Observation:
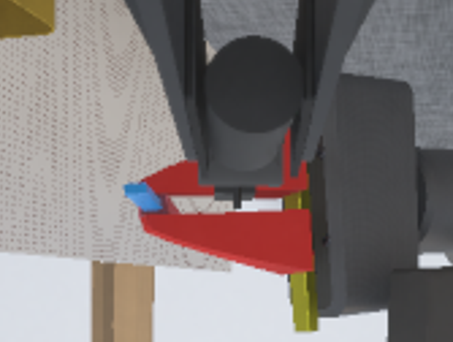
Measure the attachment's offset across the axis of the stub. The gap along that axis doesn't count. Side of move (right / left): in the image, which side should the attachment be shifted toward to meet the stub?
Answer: Left

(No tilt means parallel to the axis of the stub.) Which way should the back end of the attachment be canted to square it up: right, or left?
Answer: It should be canted left.

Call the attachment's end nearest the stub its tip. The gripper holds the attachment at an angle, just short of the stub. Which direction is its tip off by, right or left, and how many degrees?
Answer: Left, 2 degrees
